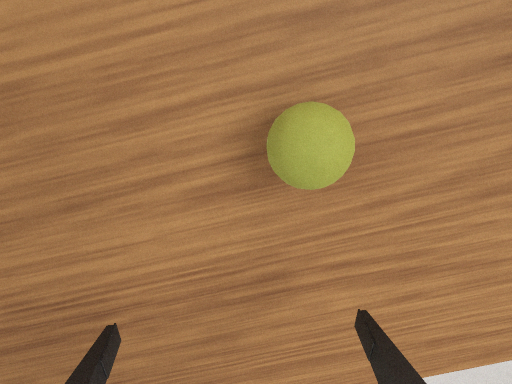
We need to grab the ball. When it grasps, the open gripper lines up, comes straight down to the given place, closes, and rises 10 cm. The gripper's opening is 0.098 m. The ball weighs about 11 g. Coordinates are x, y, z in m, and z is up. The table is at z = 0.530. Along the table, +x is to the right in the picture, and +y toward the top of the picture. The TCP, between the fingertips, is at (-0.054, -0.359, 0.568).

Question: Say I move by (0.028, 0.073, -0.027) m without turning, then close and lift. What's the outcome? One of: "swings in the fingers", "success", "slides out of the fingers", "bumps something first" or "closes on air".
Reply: success
